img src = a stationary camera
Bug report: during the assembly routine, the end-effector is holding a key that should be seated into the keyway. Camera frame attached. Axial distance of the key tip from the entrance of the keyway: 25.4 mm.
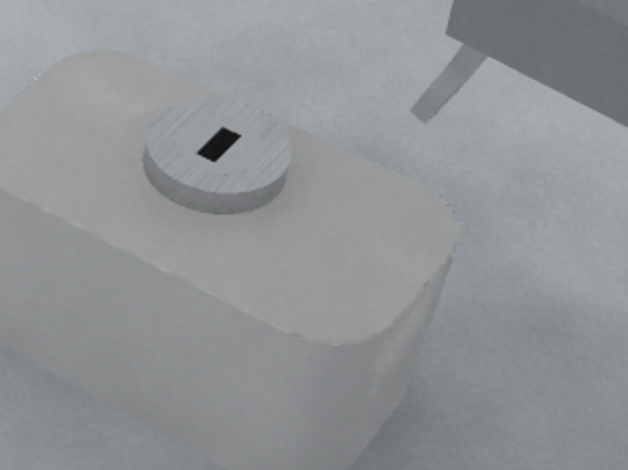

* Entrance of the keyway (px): x=218, y=144
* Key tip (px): x=421, y=113
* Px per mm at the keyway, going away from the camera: 4.4
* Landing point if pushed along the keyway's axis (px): x=376, y=259

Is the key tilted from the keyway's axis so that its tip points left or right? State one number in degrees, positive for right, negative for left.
-18

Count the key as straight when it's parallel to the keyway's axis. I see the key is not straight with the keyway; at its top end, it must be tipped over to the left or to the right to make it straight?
It must be tipped to the left.

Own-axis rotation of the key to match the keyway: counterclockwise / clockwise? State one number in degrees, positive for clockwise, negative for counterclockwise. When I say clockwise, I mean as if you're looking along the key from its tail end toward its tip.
-5

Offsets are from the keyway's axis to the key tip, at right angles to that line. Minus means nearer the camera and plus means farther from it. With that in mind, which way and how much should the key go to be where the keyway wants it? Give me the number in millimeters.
+17.0 mm

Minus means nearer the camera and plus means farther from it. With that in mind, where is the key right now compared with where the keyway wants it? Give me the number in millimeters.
-17.0 mm

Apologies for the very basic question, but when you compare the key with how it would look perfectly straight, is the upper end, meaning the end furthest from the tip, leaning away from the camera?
No

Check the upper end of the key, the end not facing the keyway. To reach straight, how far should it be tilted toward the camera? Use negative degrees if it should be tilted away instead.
-6°
